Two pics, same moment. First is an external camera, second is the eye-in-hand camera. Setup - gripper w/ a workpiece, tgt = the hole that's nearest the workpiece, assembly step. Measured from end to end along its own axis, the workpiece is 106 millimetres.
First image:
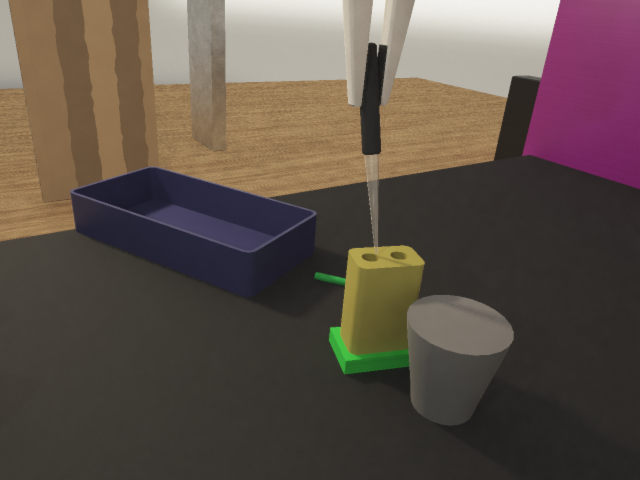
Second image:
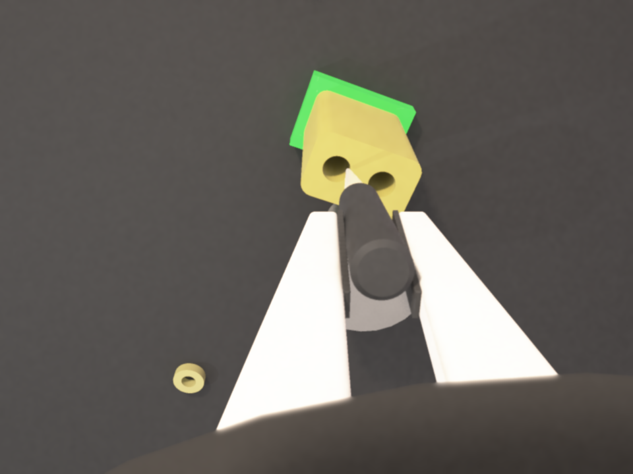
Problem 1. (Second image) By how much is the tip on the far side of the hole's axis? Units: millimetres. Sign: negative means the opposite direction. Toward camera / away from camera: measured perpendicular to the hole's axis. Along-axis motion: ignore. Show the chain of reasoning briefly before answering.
The second image: tip at [348, 170], hole at [336, 169]
The first image: tip at [376, 253], hole at [370, 257]
Let g be the gap along the axis, d the offset away from the second image's camera, and s the offset to the right in the second image
s ≈ 3.8 mm
In the second image it looks 0.8 mm out along the axis: 0.37 g + 0.93 d - 0.03 s = 0.8
In the first image it looks 2.2 mm out along the axis: 0.89 g - 0.29 d + 0.34 s = 2.2
Solving: g = 1.2 mm, d = 0.5 mm
Answer: 0.5
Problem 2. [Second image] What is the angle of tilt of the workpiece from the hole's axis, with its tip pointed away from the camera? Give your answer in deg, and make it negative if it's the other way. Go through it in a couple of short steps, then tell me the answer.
Tip at [348, 170]
50 mm back along its center line: [358, 199]
If it were straight, that would be at [358, 244]
The difference has a component of 41.7 px towards the camera
At about 3.56 px/mm, that's 41.7 / 3.56 = 11.7 mm
Its back end leans asin(11.7 / 50) = 14° that way, so its tip points away from the camera
Answer: 14
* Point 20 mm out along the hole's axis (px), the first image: [374, 222]
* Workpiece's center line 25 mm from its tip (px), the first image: [374, 208]
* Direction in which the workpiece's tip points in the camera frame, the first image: [0.07, 0.97, 0.25]
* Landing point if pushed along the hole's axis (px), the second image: [348, 169]
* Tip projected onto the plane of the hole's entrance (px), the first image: [376, 255]
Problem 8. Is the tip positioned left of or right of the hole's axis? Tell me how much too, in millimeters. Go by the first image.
2.9 mm right
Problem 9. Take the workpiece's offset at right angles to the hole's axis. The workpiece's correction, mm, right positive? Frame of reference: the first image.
-2.9 mm
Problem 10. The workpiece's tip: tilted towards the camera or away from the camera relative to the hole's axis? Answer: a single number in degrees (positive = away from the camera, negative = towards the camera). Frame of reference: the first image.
-10
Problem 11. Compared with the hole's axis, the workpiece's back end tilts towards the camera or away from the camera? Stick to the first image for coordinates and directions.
Away
